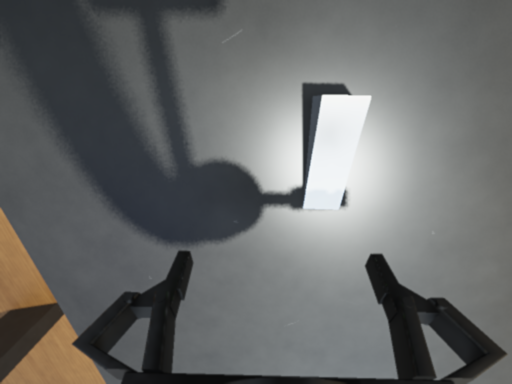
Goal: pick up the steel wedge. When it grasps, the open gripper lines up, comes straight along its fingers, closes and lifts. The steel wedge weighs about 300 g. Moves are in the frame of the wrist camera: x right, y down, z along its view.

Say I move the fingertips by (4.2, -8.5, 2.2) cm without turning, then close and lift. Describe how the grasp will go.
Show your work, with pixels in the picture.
Open fingertips: (265, 116) and (417, 117)
Their height above the table: 1.7 cm
Way in: clear.
The fingers overlap it by 0.9 cm from their tips.
Width at the pads: 2.7 cm
Once gripped, the pads press on it head-on.
Weight: about 300 g
Center of mass: (331, 143)
The pads can hold that.
Answer: It's held firmly, and lifts cleanly.

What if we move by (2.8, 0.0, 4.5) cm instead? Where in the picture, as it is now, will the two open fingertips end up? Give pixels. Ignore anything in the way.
(245, 240) and (377, 242)

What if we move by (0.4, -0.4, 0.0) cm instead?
(198, 249) and (373, 251)

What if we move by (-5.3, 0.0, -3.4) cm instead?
(46, 277) and (276, 281)
